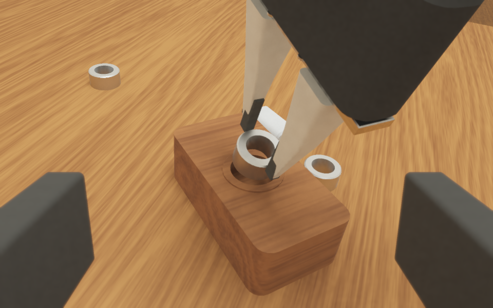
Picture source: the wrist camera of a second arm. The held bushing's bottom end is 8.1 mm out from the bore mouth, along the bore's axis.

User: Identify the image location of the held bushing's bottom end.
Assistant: (254, 160)
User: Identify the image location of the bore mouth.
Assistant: (253, 169)
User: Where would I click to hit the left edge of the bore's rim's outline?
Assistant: (230, 165)
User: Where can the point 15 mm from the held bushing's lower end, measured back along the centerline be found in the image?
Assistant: (259, 148)
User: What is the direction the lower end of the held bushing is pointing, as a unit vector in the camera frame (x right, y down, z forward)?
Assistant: [-0.22, 0.59, 0.78]
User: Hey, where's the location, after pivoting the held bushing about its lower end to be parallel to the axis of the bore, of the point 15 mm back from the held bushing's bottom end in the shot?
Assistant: (257, 144)
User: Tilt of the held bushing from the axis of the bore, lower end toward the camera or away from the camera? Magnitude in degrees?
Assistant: away, 14°
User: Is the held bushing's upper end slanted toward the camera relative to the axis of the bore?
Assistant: yes
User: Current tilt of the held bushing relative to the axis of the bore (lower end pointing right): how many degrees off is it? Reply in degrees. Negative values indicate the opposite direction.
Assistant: -9
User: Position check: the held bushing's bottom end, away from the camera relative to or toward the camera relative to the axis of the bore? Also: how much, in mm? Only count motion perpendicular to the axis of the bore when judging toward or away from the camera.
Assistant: away, 0.3 mm
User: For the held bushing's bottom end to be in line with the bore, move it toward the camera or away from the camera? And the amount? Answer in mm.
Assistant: toward, 0.3 mm
